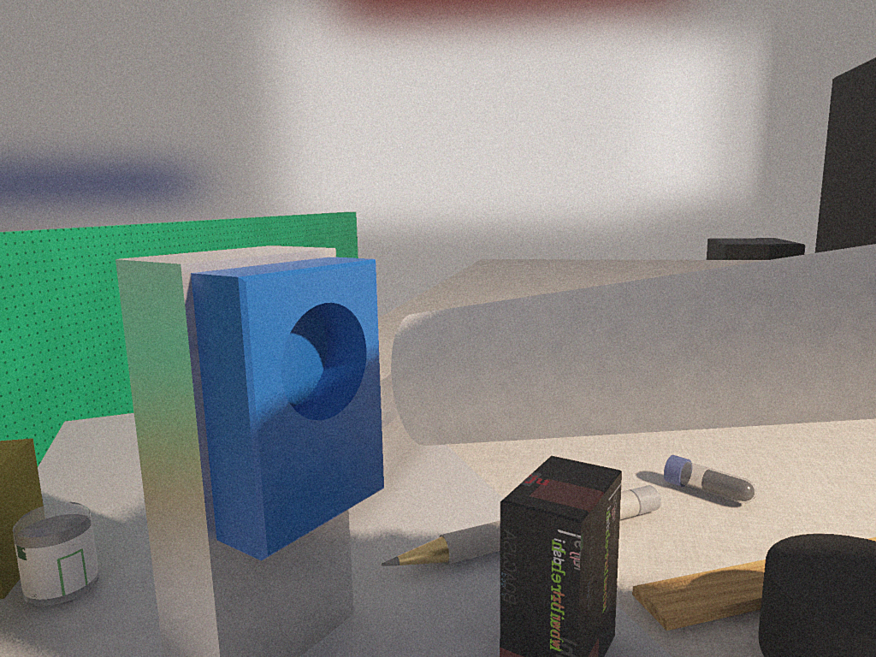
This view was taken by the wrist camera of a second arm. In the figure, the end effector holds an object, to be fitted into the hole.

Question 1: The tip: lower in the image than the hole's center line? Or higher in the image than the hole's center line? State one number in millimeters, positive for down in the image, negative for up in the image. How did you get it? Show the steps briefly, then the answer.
Tip at x=422, y=378, hole at x=327, y=361
Gap along the axis ≈ 32.0 mm
Pushed straight in, it lands at x=327, y=361
Its miss has a component of 0.1 px down in the image
Scale that way ≈ 3.69 px/mm
Offset = 0.1 / 3.69 = 0.0 mm
Final answer: 0.0

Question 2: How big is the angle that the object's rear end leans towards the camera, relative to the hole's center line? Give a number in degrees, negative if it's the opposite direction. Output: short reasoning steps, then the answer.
If it were straight, the object would be seen about 55° from end-on
It's seen about 65° from end-on
Its rear end leans 65 - 55 = 10° farther from the camera, so its tip points closer to the camera
Final answer: -10

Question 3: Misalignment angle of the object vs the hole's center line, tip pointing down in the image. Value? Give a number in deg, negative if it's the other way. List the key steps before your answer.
Tip at x=422, y=378
50 mm back along its center line: x=634, y=356
If it were straight, that would be at x=625, y=415
The difference has a component of 61.7 px up in the image
At about 4.87 px/mm, that's 61.7 / 4.87 = 12.7 mm
Its rear end leans asin(12.7 / 50) = 15° that way, so its tip points down in the image
Final answer: 15
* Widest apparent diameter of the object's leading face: 132 px
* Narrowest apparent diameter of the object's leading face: 55 px
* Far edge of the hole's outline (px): x=365, y=368
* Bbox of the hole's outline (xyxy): [281, 302, 366, 420]
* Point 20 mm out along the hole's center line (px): x=384, y=371
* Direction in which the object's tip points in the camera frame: [-0.91, 0.13, 0.39]
